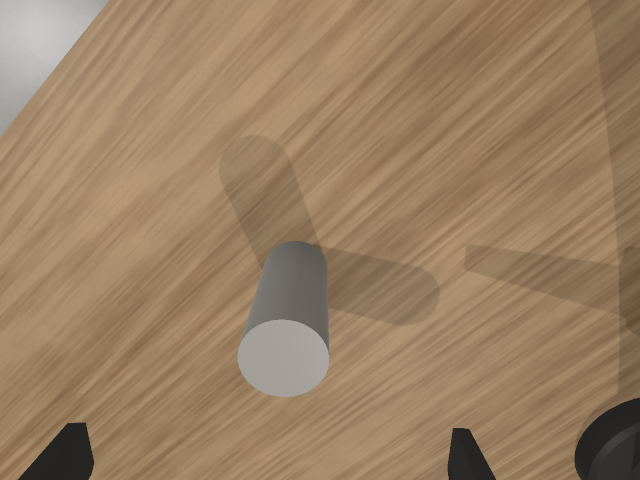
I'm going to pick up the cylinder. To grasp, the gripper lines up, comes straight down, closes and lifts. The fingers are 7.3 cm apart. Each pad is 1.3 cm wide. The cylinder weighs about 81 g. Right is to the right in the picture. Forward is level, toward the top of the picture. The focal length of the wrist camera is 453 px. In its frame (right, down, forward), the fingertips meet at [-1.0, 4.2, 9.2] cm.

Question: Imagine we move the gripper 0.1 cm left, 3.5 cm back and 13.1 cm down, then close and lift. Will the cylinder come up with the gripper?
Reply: Yes
